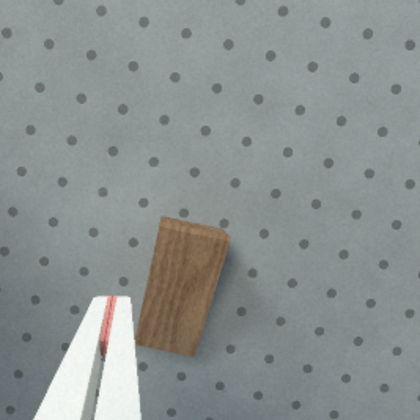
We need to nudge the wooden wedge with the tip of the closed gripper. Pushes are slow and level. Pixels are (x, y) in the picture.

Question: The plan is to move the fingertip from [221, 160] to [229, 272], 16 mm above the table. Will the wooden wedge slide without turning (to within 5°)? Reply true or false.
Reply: false

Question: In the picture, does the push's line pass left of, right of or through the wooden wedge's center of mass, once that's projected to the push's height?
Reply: Right of it

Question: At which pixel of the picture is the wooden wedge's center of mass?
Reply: [182, 273]

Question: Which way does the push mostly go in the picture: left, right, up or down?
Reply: down
